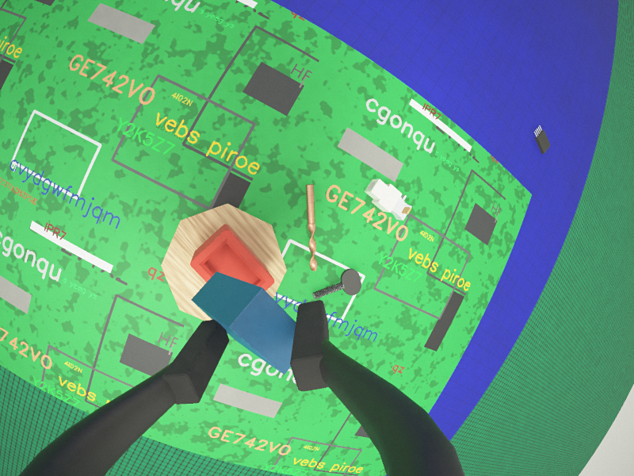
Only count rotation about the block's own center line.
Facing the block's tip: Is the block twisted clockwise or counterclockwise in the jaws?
clockwise

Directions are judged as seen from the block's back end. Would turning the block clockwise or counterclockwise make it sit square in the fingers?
clockwise

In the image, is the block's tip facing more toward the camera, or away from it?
away
